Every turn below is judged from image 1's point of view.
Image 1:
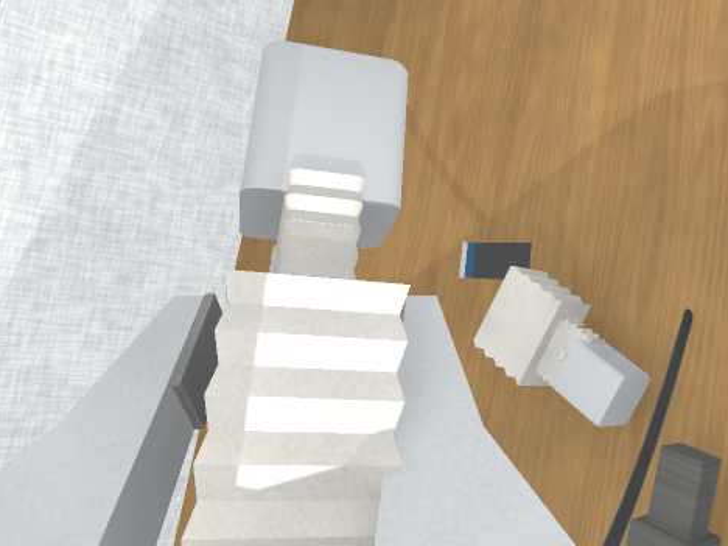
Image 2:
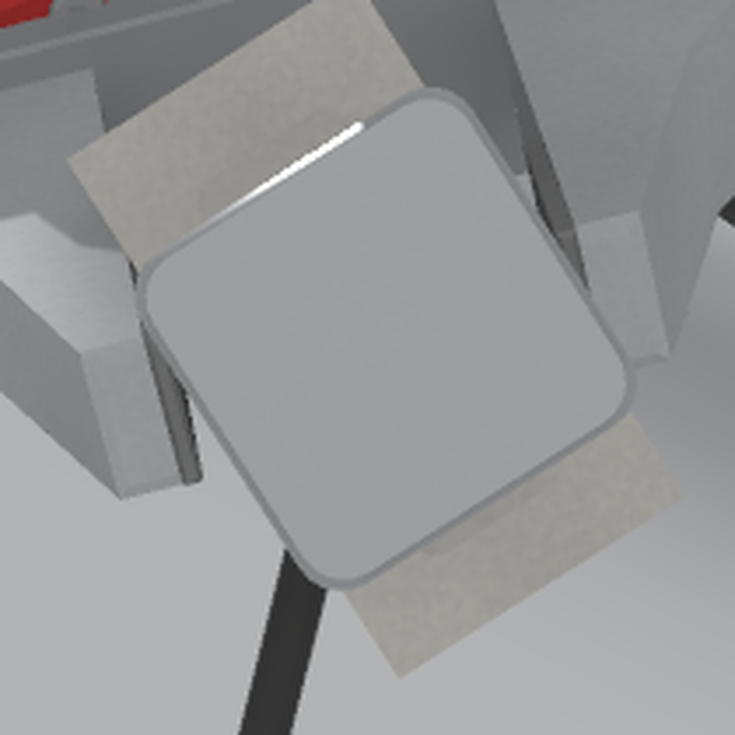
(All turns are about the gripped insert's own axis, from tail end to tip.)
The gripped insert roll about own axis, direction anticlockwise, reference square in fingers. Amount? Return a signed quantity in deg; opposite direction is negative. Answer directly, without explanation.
-18

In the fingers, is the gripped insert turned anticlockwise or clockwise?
clockwise
